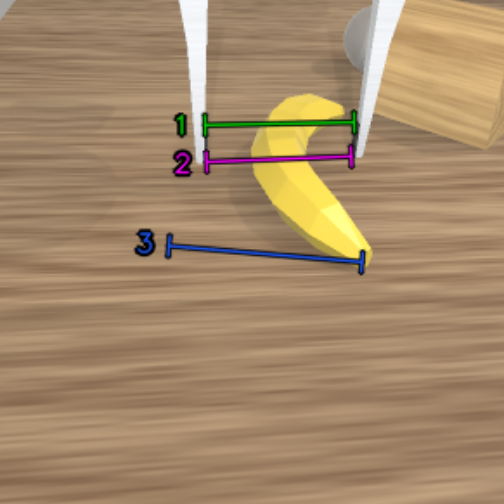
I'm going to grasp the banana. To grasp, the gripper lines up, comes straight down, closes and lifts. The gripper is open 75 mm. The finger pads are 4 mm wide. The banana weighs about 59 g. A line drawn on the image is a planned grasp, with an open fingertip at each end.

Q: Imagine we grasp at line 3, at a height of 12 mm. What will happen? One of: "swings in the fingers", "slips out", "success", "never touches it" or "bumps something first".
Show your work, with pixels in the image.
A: Open fingertips: (168, 245) and (362, 262)
Way in: clear.
Between the pads: nothing. They close 13 mm to the side of it.
Answer: never touches it
